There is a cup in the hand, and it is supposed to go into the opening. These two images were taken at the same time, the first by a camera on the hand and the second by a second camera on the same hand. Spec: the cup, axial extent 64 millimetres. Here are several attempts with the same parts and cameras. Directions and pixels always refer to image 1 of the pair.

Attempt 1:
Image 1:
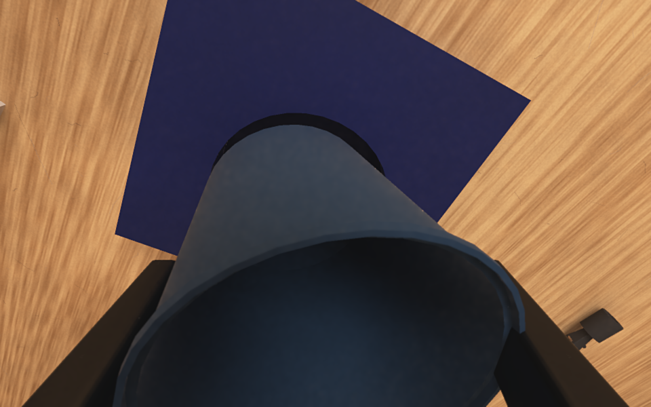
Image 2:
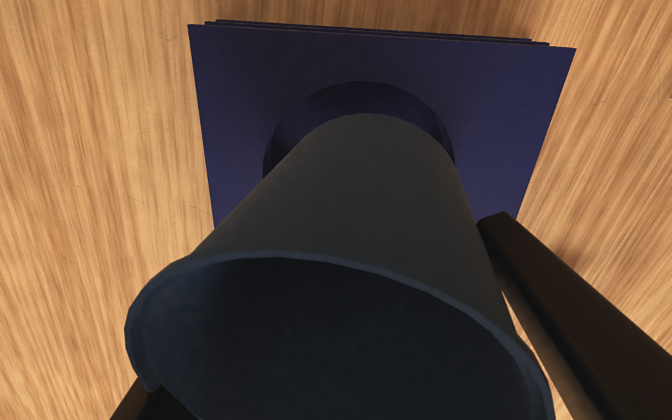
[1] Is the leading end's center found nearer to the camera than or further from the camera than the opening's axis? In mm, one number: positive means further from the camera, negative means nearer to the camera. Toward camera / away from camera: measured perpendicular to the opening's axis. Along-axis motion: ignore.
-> -2.7
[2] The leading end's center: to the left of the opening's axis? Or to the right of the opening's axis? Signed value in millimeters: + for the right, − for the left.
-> -2.2

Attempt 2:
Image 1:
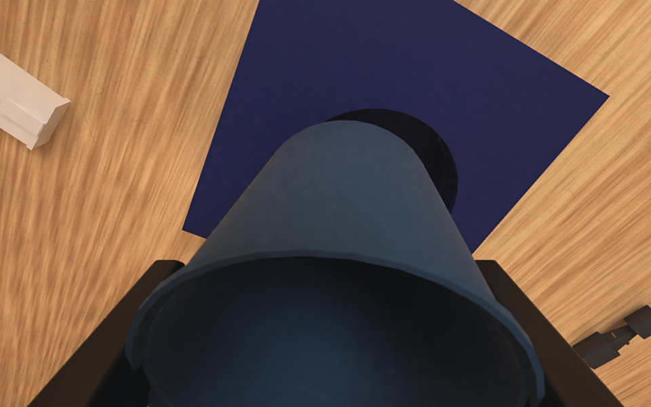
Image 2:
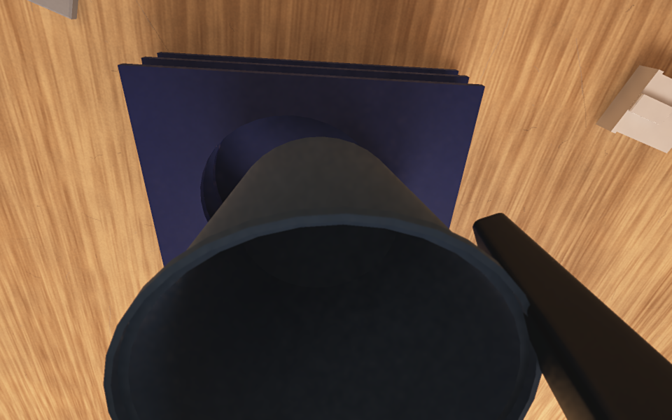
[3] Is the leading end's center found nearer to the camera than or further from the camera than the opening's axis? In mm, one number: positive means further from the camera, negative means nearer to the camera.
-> -5.1
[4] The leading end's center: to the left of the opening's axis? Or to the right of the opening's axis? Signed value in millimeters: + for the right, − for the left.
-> -8.0
